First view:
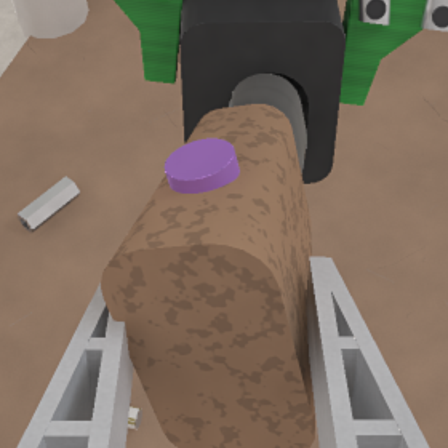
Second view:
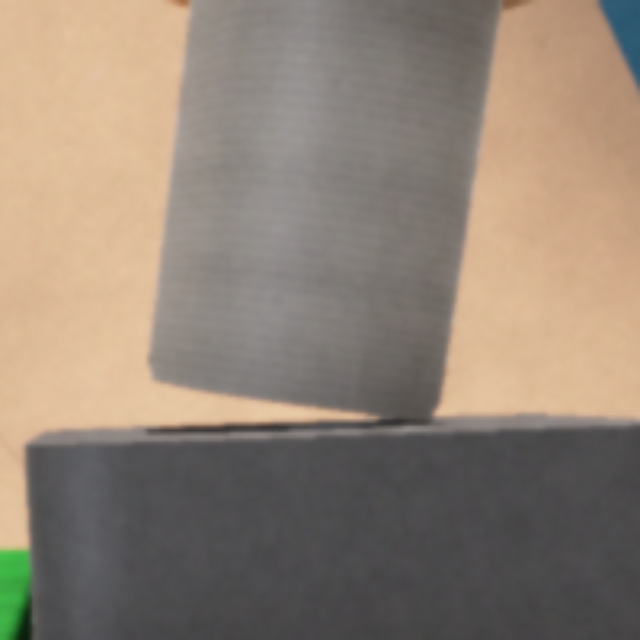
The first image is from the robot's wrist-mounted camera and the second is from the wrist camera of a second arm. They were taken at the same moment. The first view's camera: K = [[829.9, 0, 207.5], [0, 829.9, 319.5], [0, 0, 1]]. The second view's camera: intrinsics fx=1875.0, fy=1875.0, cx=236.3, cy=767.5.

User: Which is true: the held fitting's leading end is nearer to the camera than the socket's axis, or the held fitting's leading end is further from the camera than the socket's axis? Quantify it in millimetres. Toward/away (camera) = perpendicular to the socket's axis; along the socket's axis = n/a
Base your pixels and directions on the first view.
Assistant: nearer, 2.4 mm
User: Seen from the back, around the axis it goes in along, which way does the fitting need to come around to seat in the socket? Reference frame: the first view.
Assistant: Clockwise
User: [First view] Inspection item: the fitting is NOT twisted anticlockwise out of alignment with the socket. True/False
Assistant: False
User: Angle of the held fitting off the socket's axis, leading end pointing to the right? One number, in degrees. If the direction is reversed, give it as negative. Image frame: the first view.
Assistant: 9.1
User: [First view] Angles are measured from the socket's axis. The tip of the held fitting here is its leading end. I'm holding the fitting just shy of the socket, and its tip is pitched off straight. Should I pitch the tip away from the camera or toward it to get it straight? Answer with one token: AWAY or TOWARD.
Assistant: TOWARD
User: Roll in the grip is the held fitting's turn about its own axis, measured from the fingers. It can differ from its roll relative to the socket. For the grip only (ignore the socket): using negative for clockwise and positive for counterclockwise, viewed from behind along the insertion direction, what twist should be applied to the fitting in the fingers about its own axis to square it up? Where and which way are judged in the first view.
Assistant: -13.5°
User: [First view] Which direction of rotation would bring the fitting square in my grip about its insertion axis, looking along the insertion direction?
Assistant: Clockwise
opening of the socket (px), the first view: (267, 124)
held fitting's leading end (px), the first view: (269, 119)
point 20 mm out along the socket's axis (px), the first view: (271, 177)
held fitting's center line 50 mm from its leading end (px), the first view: (237, 262)
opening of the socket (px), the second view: (288, 426)
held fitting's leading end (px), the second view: (287, 400)
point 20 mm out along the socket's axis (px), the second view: (279, 96)
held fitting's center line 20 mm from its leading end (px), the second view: (332, 63)
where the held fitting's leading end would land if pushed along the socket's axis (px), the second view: (287, 427)
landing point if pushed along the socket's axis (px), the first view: (269, 115)
